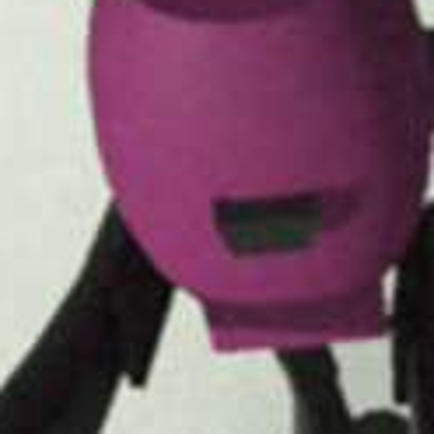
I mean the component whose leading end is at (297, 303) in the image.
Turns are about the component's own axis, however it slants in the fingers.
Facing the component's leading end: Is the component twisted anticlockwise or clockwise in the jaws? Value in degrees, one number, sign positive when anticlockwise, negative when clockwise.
-10

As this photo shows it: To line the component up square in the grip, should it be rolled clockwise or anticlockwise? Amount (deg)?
clockwise, 10°

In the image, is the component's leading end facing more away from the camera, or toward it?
away

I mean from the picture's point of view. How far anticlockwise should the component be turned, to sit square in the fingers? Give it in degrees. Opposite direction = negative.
-10

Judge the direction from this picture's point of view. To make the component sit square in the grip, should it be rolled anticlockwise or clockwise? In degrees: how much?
clockwise, 10°
